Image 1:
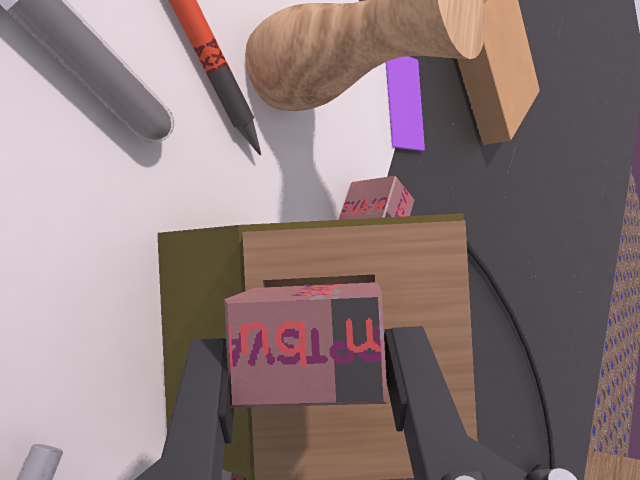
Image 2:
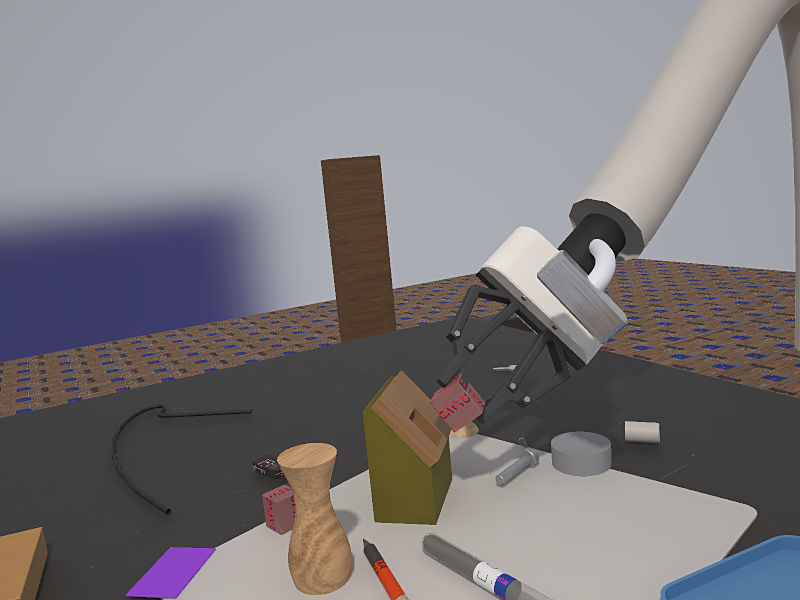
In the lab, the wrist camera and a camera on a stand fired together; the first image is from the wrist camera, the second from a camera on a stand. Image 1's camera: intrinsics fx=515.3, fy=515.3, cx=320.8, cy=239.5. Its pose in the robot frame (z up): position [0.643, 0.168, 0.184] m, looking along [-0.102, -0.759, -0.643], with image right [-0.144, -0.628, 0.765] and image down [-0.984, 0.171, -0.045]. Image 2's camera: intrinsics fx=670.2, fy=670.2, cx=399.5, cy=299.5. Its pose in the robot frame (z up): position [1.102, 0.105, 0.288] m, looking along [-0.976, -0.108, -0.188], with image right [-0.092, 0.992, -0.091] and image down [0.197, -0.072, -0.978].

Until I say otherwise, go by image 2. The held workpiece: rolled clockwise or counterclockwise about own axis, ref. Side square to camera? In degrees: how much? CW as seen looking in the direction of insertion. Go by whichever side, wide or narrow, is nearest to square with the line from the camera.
Counterclockwise, 11°
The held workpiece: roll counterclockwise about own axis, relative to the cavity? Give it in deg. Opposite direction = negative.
0
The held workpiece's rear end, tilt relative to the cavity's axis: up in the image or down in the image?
Down
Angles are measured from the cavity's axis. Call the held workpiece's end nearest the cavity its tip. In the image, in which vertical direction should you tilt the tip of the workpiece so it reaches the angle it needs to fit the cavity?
Down
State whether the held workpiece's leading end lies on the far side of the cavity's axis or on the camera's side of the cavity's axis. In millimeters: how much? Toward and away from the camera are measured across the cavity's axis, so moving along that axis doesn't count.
0 mm
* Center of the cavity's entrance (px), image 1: [321, 316]
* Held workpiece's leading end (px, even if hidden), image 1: [317, 327]
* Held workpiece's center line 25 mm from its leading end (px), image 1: [306, 348]
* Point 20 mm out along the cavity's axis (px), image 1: [322, 327]
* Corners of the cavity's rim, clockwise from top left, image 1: [263, 280], [374, 274], [378, 352], [267, 358]
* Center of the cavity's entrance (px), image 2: [425, 427]
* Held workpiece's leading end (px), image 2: [444, 412]
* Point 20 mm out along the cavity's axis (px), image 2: [443, 411]
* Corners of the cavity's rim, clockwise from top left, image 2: [414, 407], [442, 435], [437, 447], [408, 418]
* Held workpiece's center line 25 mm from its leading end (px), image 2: [468, 394]
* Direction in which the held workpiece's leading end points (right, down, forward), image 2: [-0.74, 0.60, 0.32]
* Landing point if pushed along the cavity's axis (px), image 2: [426, 428]
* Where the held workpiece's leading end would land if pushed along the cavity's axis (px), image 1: [317, 316]
